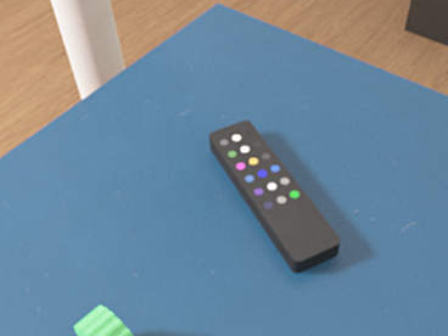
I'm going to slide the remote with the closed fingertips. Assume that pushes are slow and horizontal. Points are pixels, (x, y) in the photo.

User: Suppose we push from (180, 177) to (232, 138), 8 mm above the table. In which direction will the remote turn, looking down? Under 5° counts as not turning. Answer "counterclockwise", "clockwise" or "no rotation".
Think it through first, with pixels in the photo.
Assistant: In the photo, it goes mostly right.
The center of mass is at (269, 189).
The push's line passes above the center of mass.
Pushing right, above the center of mass, turns it clockwise.
Answer: clockwise
